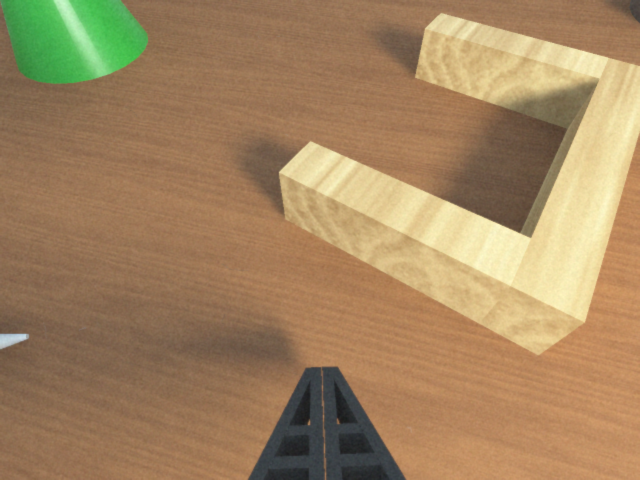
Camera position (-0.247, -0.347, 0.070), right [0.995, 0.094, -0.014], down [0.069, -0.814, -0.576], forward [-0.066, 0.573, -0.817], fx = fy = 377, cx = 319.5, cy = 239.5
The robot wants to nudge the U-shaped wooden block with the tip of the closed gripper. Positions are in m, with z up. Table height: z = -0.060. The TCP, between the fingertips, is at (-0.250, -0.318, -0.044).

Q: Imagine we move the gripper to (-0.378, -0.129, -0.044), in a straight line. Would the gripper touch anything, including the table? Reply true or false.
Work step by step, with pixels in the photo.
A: Path of the gripper's tip: (322, 383) to (140, 39)
Height above the table: 0.016 m to 0.016 m
Nothing is in the way.
Answer: false

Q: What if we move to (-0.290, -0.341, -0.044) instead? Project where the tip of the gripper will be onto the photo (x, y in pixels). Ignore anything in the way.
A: (166, 459)

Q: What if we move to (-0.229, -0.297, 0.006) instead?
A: (426, 228)

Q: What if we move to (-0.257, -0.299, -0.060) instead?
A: (308, 336)
